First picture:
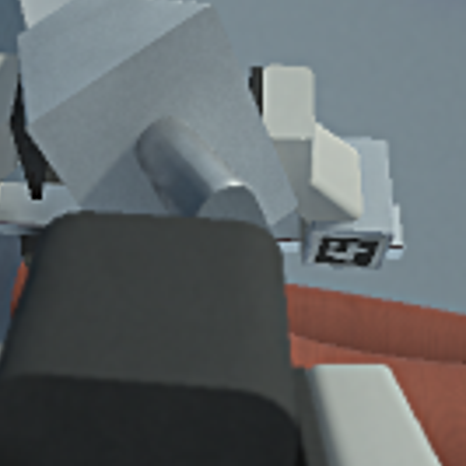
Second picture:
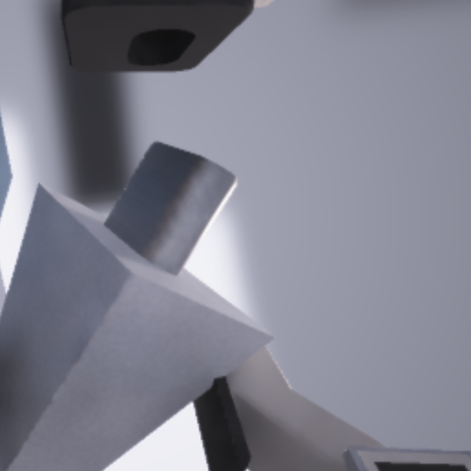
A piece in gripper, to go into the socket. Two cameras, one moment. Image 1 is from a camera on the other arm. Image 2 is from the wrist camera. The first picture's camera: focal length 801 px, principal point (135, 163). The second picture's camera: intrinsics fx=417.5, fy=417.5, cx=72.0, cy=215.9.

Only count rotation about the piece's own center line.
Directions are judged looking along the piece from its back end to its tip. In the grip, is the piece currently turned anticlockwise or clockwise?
clockwise
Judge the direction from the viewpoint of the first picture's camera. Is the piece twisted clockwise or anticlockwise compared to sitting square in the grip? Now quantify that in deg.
anticlockwise, 26°
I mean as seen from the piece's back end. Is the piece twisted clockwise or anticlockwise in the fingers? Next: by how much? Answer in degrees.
clockwise, 26°
